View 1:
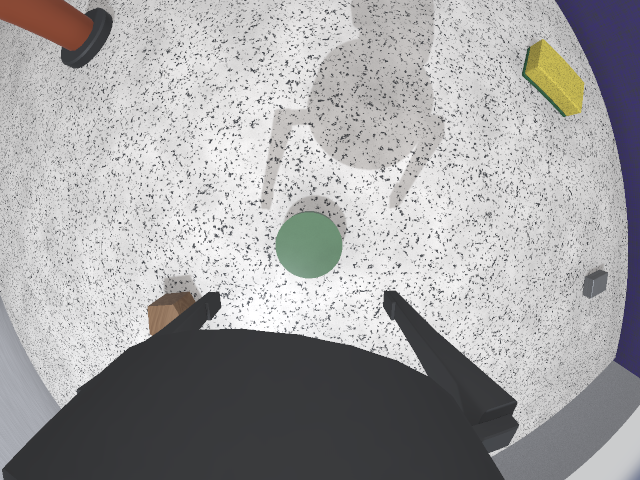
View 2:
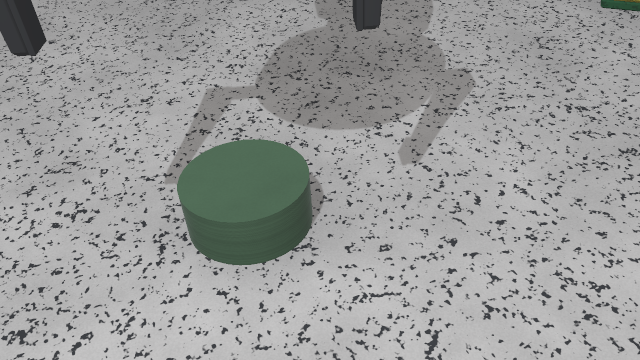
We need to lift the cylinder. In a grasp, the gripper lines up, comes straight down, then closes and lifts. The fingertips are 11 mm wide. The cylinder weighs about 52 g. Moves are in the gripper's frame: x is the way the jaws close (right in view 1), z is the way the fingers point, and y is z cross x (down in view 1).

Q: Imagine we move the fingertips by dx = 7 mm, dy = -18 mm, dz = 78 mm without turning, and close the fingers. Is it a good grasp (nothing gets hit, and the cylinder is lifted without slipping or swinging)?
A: Yes

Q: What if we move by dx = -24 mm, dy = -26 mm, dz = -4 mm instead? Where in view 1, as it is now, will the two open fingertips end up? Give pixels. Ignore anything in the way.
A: (177, 258) and (343, 257)

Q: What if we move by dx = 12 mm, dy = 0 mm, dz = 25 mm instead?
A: (248, 286) and (391, 284)

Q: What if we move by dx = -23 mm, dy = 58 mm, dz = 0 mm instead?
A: (203, 373) and (343, 378)

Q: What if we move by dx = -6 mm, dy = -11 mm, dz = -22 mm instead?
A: (194, 294) and (382, 294)
